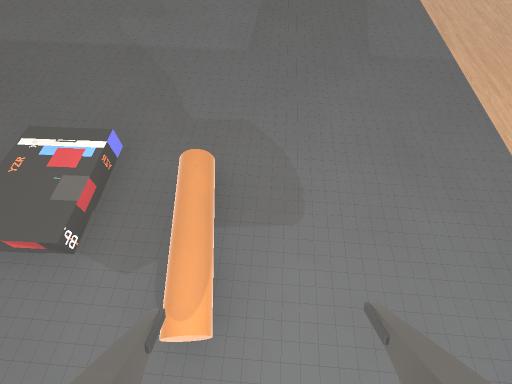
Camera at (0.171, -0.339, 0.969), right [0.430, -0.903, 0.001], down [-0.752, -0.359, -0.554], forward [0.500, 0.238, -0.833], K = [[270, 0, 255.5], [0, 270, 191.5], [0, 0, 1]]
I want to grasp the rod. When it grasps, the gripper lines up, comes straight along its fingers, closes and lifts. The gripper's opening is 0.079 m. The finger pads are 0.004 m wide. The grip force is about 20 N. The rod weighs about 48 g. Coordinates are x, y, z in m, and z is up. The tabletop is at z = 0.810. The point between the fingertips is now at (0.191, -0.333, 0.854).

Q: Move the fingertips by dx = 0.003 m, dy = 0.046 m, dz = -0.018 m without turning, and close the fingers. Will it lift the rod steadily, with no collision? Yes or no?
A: No

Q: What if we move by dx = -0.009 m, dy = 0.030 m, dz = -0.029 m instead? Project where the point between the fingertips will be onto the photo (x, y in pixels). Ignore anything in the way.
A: (201, 310)

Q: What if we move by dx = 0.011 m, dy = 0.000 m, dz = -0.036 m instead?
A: (271, 302)

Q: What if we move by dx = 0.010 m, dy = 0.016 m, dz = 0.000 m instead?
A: (240, 268)

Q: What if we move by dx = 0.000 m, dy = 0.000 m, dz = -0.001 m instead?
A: (265, 309)

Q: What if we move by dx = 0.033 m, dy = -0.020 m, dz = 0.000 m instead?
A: (337, 258)

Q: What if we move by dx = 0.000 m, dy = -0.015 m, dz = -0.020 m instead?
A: (293, 332)
